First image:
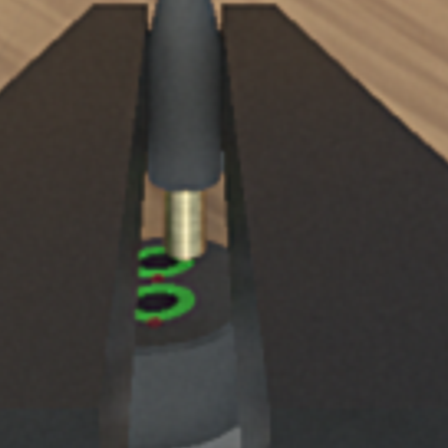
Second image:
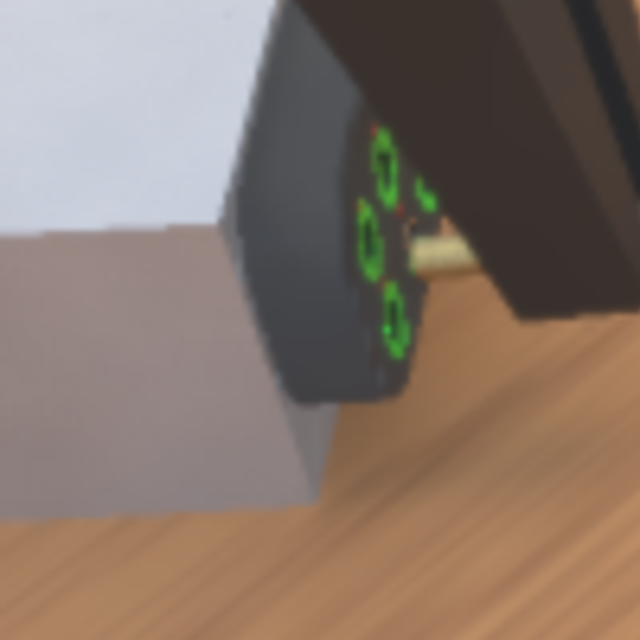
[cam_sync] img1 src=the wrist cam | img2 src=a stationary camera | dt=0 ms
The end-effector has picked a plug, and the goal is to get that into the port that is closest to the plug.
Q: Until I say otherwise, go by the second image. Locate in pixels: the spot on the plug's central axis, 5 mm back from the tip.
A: [452, 256]
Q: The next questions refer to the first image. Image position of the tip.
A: [184, 252]
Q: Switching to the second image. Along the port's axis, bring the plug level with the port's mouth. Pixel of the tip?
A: [364, 263]
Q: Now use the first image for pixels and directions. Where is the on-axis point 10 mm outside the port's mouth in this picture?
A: [150, 228]
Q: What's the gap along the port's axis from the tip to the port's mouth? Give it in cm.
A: 0.6 cm
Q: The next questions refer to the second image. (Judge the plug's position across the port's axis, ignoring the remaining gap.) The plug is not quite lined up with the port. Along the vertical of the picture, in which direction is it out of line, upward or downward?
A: Downward
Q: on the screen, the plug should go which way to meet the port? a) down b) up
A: b
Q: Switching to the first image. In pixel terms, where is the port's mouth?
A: [156, 302]
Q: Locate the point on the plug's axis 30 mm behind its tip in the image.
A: [184, 36]
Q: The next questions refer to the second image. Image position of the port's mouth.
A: [368, 242]
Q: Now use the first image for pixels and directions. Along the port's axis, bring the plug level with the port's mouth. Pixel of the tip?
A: [188, 300]
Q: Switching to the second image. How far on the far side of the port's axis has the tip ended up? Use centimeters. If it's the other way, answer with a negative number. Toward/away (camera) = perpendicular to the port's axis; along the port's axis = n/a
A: -0.3
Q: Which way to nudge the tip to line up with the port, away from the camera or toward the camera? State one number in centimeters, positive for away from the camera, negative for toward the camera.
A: 0.3
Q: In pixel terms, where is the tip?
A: [414, 260]
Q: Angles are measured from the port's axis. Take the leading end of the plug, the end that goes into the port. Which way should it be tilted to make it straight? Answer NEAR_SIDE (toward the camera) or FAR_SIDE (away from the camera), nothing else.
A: NEAR_SIDE
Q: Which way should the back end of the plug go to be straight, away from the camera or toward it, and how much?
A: Away from the camera, 8 degrees.
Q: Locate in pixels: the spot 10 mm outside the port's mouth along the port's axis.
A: [446, 238]
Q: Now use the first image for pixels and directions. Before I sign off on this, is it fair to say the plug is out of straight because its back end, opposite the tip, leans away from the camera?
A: No
